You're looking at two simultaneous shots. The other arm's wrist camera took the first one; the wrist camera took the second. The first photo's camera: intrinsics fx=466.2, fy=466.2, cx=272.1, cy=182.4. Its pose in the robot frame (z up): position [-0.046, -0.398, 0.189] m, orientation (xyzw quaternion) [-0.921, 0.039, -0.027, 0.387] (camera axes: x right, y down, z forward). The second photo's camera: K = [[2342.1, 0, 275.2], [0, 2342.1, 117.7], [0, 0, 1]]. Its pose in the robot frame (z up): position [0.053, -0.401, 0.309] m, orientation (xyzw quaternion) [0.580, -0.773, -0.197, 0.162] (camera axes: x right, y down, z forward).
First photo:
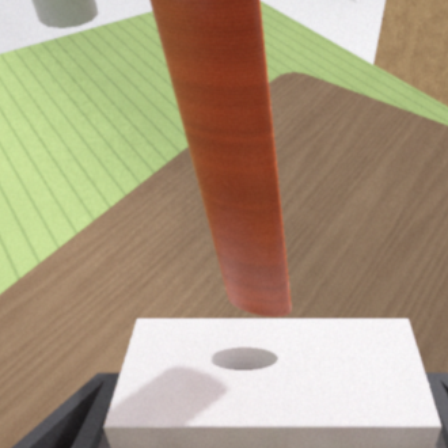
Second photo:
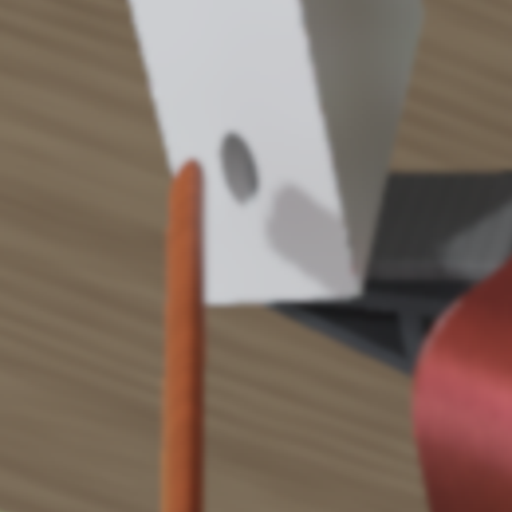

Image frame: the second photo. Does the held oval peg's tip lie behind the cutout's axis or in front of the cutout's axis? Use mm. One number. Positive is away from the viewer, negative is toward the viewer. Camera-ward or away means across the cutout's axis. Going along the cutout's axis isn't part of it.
0
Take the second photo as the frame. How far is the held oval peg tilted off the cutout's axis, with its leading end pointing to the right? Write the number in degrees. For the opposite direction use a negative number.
-11
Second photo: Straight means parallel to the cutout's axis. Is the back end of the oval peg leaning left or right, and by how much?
Right, 11°
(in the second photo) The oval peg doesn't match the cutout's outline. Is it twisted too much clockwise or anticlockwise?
clockwise
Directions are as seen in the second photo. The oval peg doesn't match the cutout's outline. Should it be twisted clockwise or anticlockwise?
anticlockwise
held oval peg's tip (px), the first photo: (259, 302)
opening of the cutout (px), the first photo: (244, 358)
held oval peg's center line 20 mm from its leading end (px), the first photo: (235, 175)
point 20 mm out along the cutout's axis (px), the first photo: (237, 224)
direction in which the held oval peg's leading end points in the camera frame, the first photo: [0.08, 0.73, 0.68]
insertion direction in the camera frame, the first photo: [0.00, 0.84, 0.55]
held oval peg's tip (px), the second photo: (187, 194)
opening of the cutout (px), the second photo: (239, 170)
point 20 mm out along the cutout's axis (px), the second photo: (194, 309)
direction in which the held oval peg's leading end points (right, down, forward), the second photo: [-0.02, -0.58, 0.82]
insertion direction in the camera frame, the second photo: [0.17, -0.53, 0.83]
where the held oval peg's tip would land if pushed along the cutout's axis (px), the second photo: (201, 154)
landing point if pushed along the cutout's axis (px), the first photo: (259, 337)
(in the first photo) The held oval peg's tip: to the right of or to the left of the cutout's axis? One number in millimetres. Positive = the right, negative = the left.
+2
